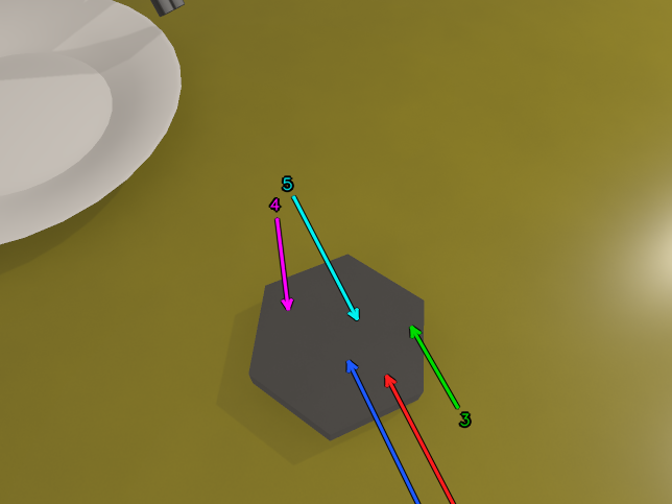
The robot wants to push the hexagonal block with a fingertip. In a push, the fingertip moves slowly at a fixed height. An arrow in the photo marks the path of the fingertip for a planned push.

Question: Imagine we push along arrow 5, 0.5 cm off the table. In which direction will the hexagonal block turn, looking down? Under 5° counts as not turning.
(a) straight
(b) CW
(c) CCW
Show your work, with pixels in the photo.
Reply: The push goes from (293, 197) to (357, 318).
In the photo, it goes mostly down.
The center of mass is at (339, 341).
The push's line passes right of the center of mass.
Pushing down, right of the center of mass, turns it clockwise.
Answer: b
